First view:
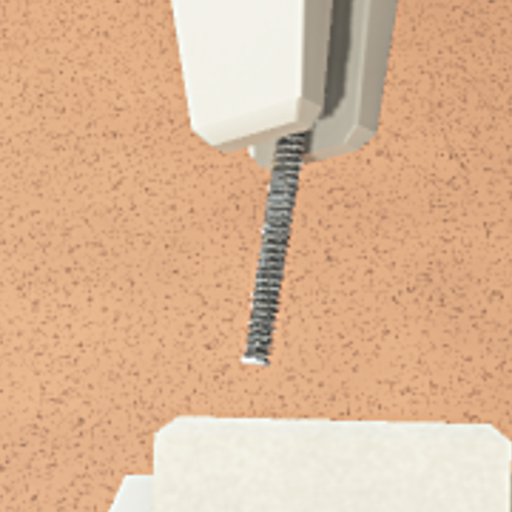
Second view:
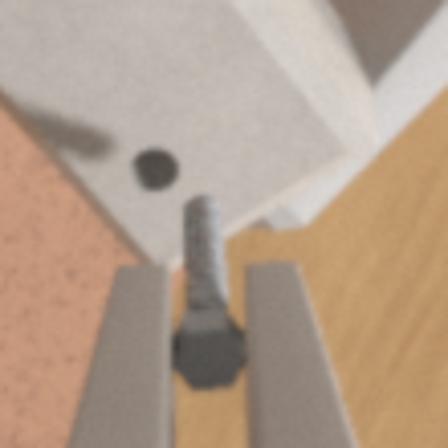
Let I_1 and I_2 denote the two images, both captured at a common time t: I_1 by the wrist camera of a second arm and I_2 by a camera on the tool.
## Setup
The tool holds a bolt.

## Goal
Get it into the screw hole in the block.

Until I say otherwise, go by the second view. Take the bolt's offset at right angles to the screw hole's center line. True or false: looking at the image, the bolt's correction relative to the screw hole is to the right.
False
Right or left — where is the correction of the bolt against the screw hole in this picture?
Left
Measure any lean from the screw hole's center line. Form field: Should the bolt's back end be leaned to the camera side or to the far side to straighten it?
The back end should be leaned 9° to the far side.
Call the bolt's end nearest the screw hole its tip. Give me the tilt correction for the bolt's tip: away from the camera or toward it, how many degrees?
Toward the camera, 9°
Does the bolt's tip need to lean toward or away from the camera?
It needs to lean toward the camera.
